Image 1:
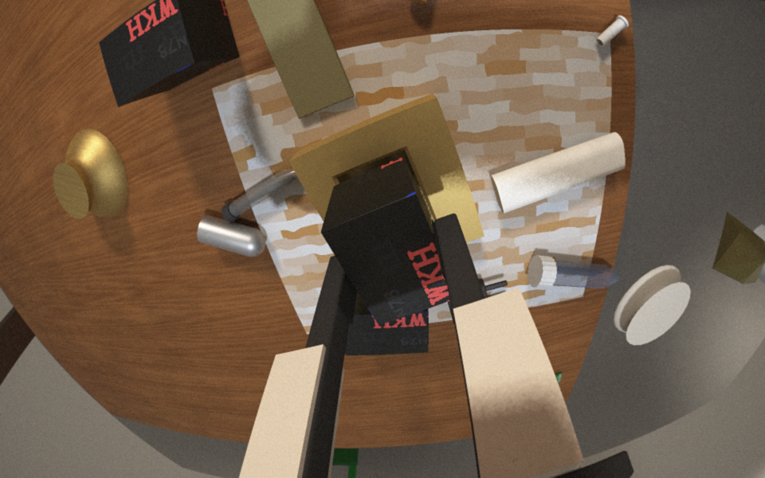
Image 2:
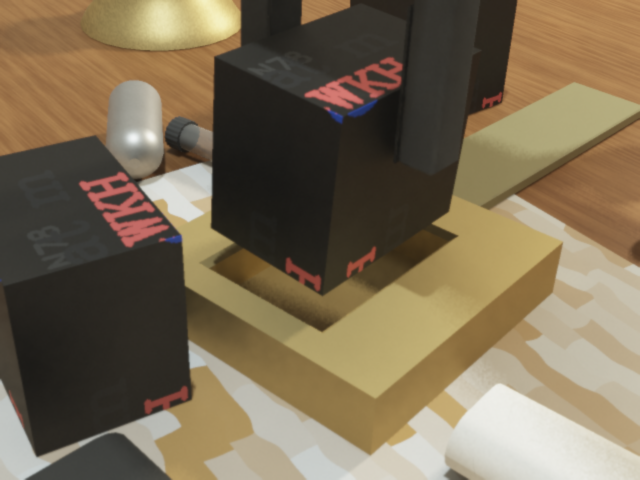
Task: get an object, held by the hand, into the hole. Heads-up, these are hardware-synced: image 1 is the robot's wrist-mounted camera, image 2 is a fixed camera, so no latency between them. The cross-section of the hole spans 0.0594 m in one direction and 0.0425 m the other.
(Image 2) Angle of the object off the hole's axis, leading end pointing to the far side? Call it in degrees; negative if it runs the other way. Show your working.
Leading end at (333, 220)
50 mm back along its center line: (352, 59)
If it were straight, that would be at (341, 56)
The difference has a component of 2.5 px to the near side
At about 1.48 px/mm, that's 2.5 / 1.48 = 1.7 mm
Its tail end leans asin(1.7 / 50) = 2° that way, so its leading end points to the far side
So: +2
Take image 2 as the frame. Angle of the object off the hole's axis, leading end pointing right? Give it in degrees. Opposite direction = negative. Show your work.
Leading end at (333, 220)
50 mm back along its center line: (352, 59)
If it were straight, that would be at (341, 56)
The difference has a component of 10.7 px right
At about 3.88 px/mm, that's 10.7 / 3.88 = 2.8 mm
Its tail end leans asin(2.8 / 50) = 3° that way, so its leading end points left
So: -3
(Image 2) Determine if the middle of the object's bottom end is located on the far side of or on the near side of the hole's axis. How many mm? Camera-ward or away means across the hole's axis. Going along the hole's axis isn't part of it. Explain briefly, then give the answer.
Image 2: leading end at (333, 220), hole at (332, 248)
Image 1: leading end at (389, 215), hole at (390, 208)
Let g be the gap along the axis, d the offset away from image 2's camera, and s the offset to the right in image 2
s ≈ -0.1 mm
In image 2 it looks 8.3 mm out along the axis: 0.83 g + 0.56 d = 8.3
In image 1 it looks -0.5 mm across the axis (right is positive): -0.88 d + 0.47 s = -0.5
Solving: g = 9.7 mm, d = 0.5 mm
So: far side, 0.5 mm
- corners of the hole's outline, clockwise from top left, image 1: (335, 178), (404, 150), (439, 235), (377, 256)
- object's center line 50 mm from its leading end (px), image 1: (394, 266)
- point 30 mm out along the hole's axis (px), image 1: (389, 234)
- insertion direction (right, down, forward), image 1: [0.03, -0.53, 0.85]
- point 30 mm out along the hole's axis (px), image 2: (337, 158)
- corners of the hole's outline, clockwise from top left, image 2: (208, 262), (341, 187), (449, 235), (322, 326)
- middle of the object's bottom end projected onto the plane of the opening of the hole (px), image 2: (332, 247)
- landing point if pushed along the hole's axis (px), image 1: (389, 207)
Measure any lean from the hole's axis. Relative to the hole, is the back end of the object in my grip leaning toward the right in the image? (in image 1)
Yes
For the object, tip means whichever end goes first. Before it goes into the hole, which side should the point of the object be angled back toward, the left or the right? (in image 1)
It should be angled back toward the right.
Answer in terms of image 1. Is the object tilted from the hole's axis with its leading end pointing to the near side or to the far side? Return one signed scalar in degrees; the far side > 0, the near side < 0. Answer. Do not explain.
+2
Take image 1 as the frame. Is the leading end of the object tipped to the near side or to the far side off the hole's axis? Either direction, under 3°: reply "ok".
ok
